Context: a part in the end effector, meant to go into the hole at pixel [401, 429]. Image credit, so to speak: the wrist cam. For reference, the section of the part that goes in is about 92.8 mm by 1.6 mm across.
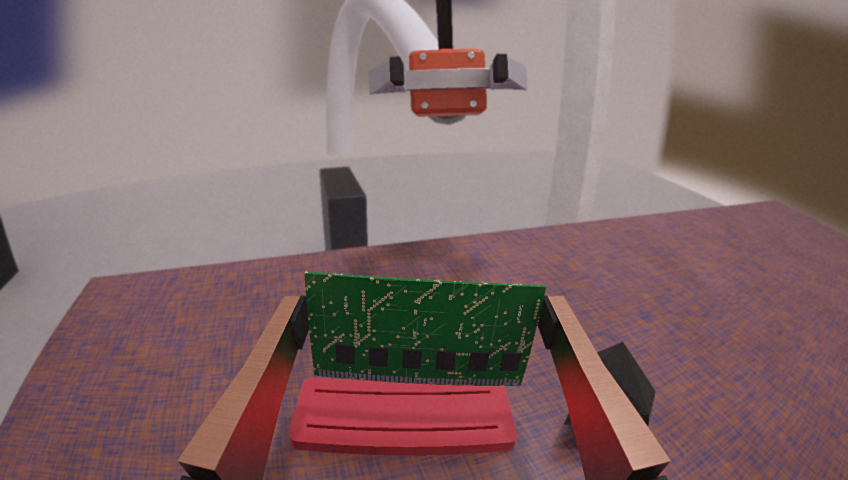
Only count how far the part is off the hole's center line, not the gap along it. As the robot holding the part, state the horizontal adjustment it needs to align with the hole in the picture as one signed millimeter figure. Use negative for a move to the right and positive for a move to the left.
+7.4 mm

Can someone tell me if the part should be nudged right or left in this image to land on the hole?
It should be nudged left.

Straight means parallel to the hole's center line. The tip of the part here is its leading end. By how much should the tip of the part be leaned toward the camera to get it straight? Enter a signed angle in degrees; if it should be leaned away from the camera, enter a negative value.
-3°

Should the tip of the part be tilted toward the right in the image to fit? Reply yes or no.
yes

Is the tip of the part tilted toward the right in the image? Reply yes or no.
no

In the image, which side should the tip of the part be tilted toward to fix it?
Right

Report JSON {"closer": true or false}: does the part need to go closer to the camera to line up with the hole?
{"closer": true}

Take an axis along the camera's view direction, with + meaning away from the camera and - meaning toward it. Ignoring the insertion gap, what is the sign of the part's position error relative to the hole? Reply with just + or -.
+

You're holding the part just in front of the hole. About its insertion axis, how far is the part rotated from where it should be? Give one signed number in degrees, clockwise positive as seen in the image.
+2°

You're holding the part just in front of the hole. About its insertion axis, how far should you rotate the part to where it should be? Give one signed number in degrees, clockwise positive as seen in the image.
-2°
